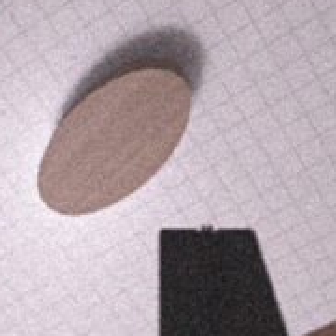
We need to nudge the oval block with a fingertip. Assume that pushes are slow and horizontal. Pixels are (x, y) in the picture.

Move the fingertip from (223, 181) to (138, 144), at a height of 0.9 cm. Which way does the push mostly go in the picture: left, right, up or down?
left

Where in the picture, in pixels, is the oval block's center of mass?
(113, 136)

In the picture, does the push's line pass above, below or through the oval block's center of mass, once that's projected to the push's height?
Through it

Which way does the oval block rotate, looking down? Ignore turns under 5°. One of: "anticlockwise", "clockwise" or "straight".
straight
